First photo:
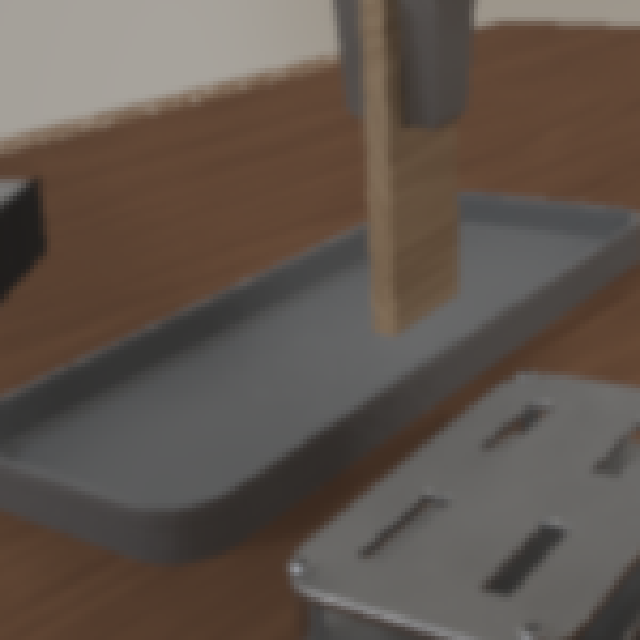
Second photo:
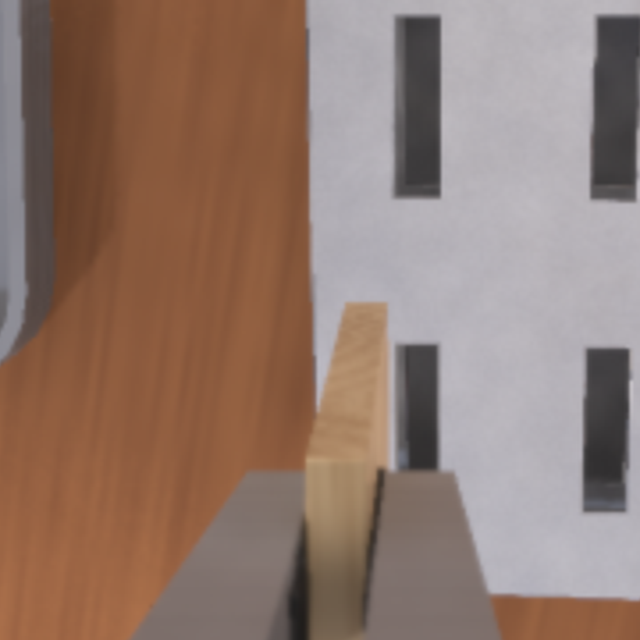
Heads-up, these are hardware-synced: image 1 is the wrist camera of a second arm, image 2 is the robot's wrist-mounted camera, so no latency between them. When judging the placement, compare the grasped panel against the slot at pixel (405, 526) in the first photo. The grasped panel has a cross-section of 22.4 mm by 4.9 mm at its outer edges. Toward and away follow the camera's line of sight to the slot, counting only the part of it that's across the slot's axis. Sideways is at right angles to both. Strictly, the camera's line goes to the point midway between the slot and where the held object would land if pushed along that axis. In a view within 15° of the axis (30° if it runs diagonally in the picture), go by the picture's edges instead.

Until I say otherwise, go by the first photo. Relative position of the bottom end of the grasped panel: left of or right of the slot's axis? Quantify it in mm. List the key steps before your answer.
Tip at (417, 313), slot at (405, 526)
Gap along the axis ≈ 37.9 mm
Pushed straight in, it lands at (436, 489)
Its miss has a component of 35.0 px right
Scale that way ≈ 5.14 px/mm
Offset = 35.0 / 5.14 = 6.8 mm
=> 6.8 mm right
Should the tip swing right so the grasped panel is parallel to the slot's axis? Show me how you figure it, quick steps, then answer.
Tip at (417, 313)
30 mm back along its center line: (413, 164)
If it were straight, that would be at (401, 162)
The difference has a component of 11.9 px right
At about 5.43 px/mm, that's 11.9 / 5.43 = 2.2 mm
Its rear end leans asin(2.2 / 30) = 4° that way, so its tip points left
=> Yes
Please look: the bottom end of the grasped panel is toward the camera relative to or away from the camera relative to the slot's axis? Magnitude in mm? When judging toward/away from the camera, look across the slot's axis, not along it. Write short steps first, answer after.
The first photo: tip at (417, 313), slot at (405, 526)
The second photo: tip at (368, 396), slot at (418, 427)
Let g be the gap along the axis, d the offset away from the first photo's camera, and s the offset to the right in the first photo
s ≈ 6.8 mm
In the first photo it looks 38.8 mm out along the axis: 0.86 g + 0.51 d - 0.01 s = 38.8
In the second photo it looks -6.7 mm across the axis (right is positive): -0.84 d + 0.54 s = -6.7
Solving: g = 37.9 mm, d = 12.3 mm
=> 12.3 mm away
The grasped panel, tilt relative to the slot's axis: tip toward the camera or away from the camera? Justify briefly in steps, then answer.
If it were straight, the grasped panel would be seen about 69° from end-on
It's seen about 65° from end-on
Its rear end leans 69 - 65 = 4° toward the camera, so its tip points away from the camera
=> Away
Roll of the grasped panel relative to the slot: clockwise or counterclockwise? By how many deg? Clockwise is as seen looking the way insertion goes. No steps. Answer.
0°
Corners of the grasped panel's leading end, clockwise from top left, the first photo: (373, 332), (438, 290), (458, 295), (395, 338)
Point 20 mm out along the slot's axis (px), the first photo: (394, 430)
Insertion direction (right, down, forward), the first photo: [0.09, 0.96, 0.28]
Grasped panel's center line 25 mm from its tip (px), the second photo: (358, 458)
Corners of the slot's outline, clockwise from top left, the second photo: (396, 344), (439, 345), (439, 507), (397, 506)
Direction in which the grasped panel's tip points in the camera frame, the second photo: [0.00, -0.30, 0.95]
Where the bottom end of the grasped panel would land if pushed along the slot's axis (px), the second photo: (403, 328)
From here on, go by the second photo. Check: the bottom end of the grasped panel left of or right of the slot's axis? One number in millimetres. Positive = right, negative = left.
-7.4
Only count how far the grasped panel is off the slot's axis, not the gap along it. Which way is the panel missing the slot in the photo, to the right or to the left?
It's missing it to the left.
